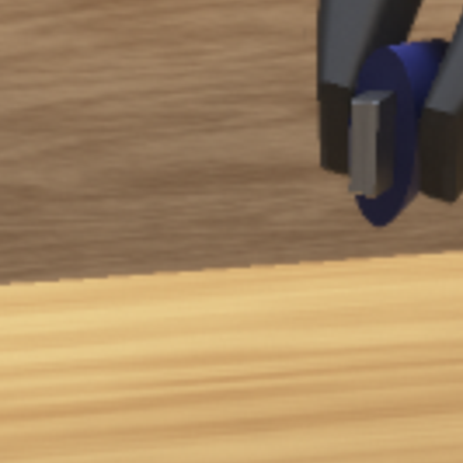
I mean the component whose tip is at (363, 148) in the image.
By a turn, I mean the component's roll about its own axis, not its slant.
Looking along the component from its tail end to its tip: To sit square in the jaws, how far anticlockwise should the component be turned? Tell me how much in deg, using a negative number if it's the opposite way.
11
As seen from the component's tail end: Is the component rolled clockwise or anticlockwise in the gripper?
Clockwise
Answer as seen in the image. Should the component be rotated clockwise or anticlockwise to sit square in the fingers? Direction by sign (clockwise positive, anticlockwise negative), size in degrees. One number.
11
